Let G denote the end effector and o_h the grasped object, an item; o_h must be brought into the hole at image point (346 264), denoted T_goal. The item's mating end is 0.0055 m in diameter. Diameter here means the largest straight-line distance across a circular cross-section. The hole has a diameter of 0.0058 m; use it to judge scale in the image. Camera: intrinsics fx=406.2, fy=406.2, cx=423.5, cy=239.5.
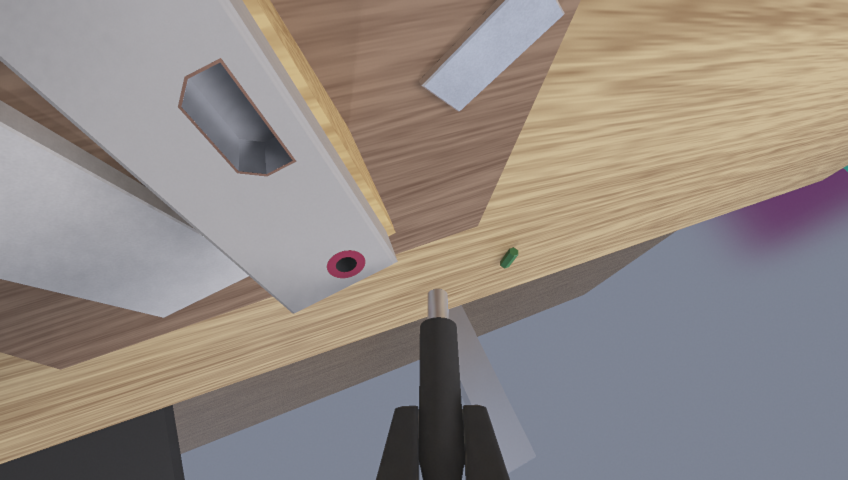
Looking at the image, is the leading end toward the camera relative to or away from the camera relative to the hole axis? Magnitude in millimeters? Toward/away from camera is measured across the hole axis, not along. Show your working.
Leading end at (437, 292), hole at (346, 264)
Gap along the axis ≈ 12.5 mm
Pushed straight in, it lands at (423, 261)
Its miss has a component of 22.5 px away from the camera
Scale that way ≈ 2.41 px/mm
Offset = 22.5 / 2.41 = 9.3 mm
Final answer: Away, 9.3 mm

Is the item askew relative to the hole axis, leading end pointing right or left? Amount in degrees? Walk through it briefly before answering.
Leading end at (437, 292)
30 mm back along its center line: (440, 402)
If it were straight, that would be at (482, 393)
The difference has a component of 42.4 px left
At about 4.52 px/mm, that's 42.4 / 4.52 = 9.4 mm
Its rear end leans asin(9.4 / 30) = 18° that way, so its leading end points right
Final answer: Right, 18°

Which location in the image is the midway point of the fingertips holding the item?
(440, 411)

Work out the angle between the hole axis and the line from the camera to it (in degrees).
46°

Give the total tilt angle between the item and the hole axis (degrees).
18°
